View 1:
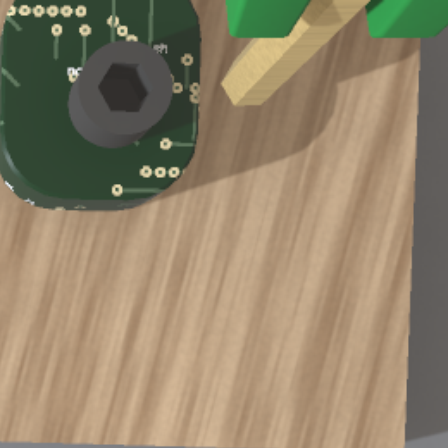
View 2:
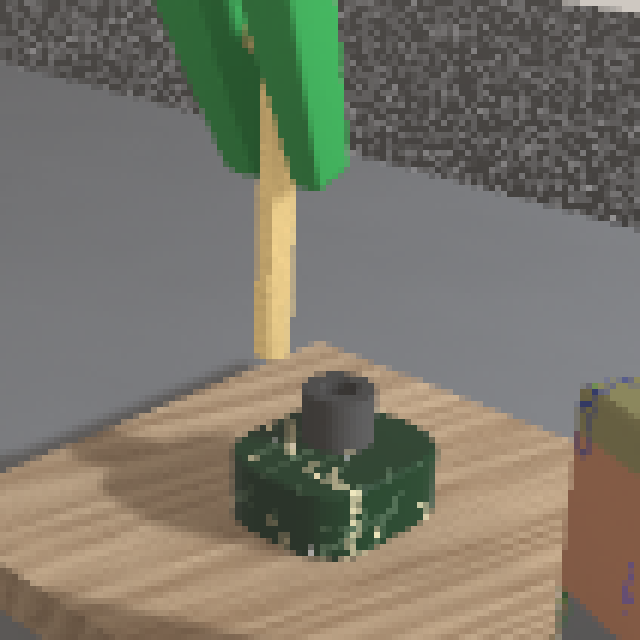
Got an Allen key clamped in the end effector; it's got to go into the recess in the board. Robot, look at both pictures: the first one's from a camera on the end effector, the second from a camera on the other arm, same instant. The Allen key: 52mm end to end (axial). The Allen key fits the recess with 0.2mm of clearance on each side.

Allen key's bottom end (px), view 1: (246, 83)
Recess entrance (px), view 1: (125, 87)
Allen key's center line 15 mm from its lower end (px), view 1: (285, 42)
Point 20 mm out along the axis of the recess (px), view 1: (165, 37)
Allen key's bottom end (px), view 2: (271, 353)
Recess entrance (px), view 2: (339, 387)
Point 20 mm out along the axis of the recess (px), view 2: (344, 260)
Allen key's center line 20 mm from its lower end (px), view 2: (275, 232)
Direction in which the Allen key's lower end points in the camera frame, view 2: [-0.01, 0.91, 0.41]
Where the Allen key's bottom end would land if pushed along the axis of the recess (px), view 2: (271, 360)
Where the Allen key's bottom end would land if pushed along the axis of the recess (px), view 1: (243, 86)

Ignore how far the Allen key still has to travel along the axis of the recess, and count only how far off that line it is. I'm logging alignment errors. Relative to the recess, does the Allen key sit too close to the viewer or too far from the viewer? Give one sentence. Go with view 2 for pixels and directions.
It sits too far from the viewer.

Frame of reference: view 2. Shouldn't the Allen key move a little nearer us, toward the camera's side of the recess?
Yes

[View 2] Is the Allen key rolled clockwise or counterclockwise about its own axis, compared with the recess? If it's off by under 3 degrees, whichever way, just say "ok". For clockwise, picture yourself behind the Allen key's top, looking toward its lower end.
ok

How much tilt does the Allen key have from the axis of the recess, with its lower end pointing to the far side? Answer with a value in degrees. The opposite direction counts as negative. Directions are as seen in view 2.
3

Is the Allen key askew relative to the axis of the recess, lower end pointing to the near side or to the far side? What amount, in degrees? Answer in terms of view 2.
3 degrees to the far side
